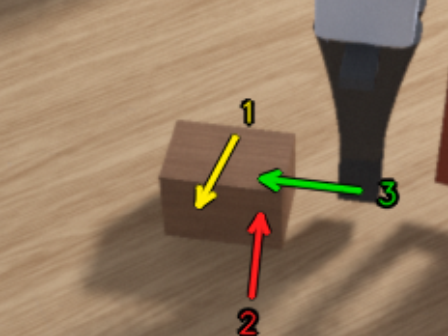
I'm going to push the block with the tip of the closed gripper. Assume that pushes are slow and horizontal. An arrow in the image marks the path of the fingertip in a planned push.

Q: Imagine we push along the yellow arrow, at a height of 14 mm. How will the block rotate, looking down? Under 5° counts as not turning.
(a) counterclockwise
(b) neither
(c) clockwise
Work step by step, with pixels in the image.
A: The push goes from (235, 137) to (199, 204).
In the image, it goes mostly down.
The center of mass is at (229, 184). Projected to the push's height, it's at (230, 192).
The push's line passes left of the center of mass.
Pushing down, left of the center of mass, turns it counterclockwise.
Answer: a
